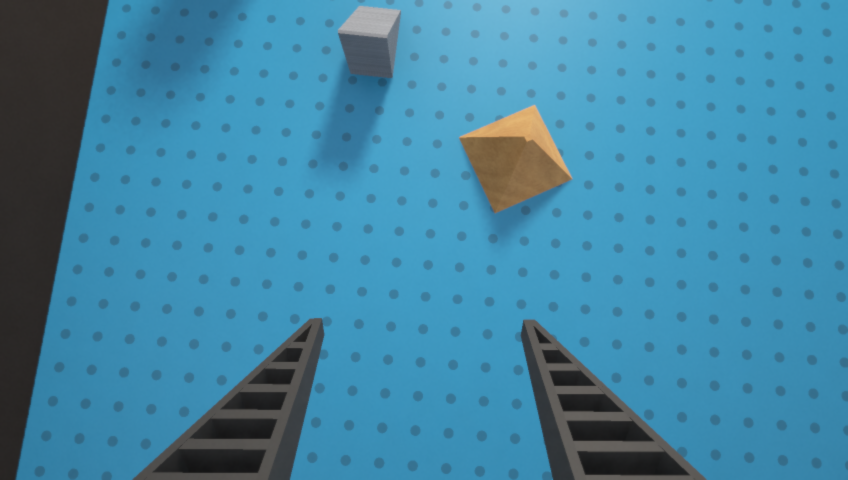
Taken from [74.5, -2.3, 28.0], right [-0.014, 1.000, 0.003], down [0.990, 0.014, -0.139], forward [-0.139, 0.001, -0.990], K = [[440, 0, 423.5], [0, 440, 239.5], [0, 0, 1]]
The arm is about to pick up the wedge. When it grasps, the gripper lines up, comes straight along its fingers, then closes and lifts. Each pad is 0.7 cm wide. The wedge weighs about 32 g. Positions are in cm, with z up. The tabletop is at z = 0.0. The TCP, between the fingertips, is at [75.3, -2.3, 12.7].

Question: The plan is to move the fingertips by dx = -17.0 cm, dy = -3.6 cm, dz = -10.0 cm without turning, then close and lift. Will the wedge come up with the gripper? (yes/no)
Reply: yes
